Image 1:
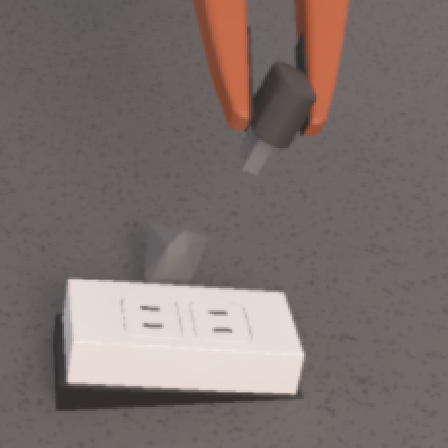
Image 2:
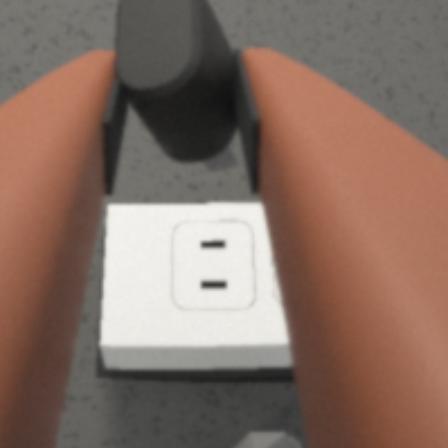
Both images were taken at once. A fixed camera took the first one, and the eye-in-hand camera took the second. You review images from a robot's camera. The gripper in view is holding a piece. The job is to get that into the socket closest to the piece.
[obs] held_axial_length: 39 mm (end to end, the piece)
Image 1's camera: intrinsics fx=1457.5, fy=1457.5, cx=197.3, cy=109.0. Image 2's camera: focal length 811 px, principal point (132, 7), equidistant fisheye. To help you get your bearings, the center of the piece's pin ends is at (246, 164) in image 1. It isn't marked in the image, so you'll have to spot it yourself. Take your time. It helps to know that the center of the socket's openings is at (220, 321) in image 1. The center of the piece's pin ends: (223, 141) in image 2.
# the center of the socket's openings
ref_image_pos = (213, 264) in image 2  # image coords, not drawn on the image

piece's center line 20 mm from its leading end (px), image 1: (271, 121)

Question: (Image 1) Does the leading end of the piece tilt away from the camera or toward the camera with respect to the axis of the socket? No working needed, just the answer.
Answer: toward

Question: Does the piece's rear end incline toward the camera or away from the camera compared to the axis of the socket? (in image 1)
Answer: away
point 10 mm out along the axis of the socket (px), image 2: (214, 248)
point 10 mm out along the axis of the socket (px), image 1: (224, 300)
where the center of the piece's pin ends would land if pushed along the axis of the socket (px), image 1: (219, 314)
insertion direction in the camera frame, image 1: [-0.15, 0.90, 0.41]

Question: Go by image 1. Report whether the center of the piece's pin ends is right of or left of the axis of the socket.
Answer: left

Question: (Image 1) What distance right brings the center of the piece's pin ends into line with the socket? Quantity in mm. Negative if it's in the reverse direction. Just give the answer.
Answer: 1.0
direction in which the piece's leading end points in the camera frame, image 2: [0.38, 0.64, 0.67]

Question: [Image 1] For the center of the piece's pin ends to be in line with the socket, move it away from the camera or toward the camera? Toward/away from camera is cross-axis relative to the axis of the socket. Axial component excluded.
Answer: toward

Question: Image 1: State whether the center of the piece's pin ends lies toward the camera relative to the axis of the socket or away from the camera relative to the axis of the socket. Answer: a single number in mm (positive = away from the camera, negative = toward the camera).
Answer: 4.9

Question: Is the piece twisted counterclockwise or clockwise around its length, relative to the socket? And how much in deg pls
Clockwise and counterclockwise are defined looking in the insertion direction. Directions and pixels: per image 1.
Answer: 0 degrees
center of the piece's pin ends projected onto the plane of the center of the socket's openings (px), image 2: (213, 280)

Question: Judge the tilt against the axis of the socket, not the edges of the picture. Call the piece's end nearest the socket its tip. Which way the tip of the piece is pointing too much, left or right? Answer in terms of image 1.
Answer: It points too much to the left.

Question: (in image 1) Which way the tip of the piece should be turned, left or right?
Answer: It should be turned to the right.
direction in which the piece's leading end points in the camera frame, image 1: [-0.46, 0.83, 0.31]
